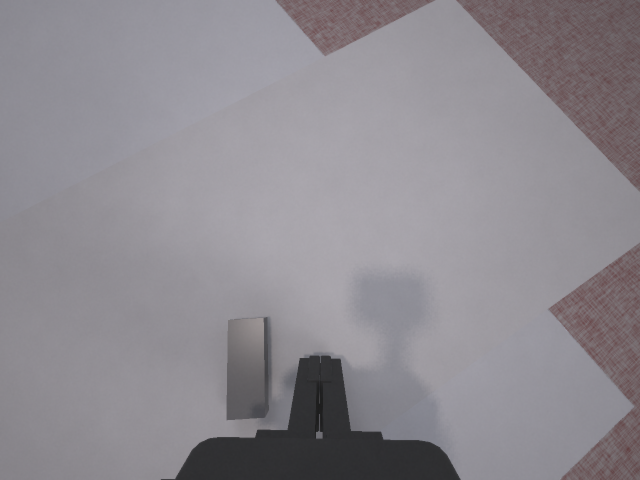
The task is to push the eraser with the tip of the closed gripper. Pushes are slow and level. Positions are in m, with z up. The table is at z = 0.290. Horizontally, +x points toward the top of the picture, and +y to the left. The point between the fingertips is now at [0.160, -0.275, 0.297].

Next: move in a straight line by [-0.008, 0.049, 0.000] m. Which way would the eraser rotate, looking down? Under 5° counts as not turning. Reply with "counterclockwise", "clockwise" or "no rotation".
clockwise

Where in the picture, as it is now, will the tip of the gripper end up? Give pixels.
[233, 393]

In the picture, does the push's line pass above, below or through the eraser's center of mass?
Below it
